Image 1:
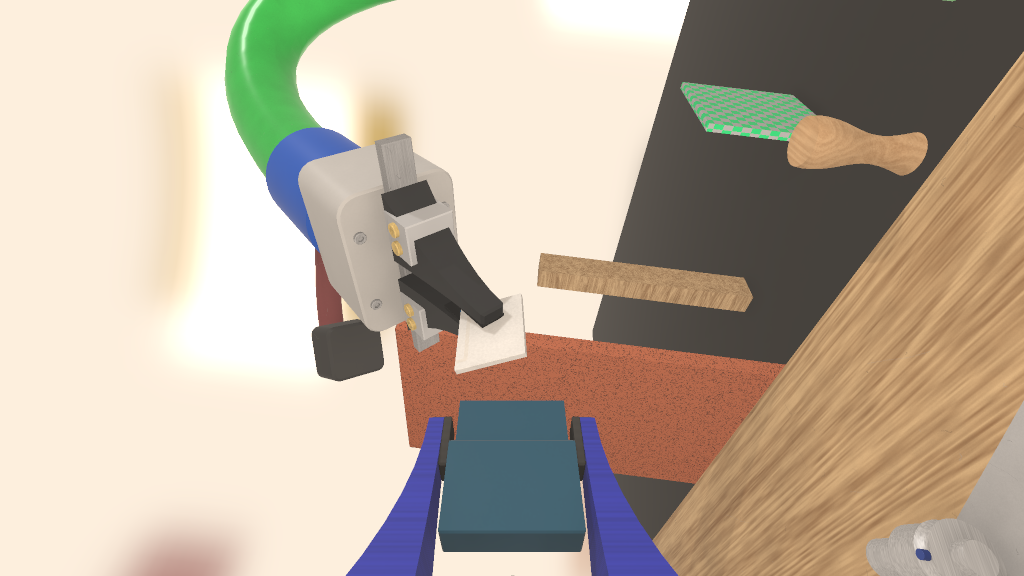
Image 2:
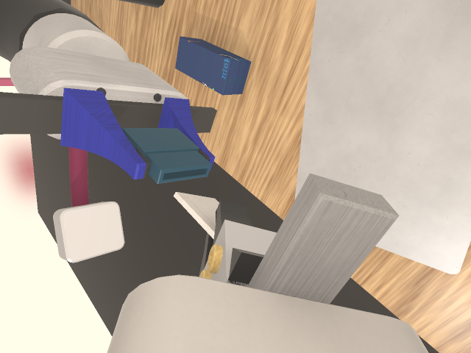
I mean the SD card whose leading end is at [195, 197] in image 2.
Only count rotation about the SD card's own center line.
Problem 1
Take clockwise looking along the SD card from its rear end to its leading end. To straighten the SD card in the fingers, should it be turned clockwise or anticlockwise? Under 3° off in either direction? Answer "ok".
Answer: anticlockwise

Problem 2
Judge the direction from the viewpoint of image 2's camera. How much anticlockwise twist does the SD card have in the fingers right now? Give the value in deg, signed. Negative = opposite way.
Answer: -18

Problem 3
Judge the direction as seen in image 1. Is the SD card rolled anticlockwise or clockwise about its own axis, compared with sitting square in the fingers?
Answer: anticlockwise

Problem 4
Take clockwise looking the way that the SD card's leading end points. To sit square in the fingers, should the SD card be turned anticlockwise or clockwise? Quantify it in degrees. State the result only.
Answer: 18° anticlockwise
